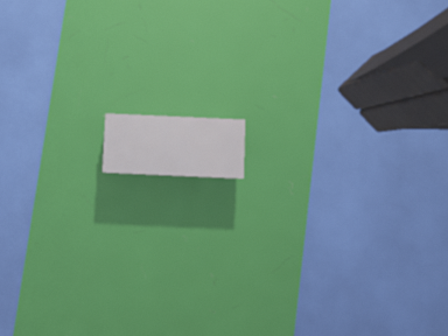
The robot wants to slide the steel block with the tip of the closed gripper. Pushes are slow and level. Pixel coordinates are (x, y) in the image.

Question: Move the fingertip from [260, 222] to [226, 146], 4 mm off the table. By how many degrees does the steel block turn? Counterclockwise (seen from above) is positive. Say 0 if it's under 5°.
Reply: 21

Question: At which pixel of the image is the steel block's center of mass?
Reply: [173, 146]

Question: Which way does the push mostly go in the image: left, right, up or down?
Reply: up
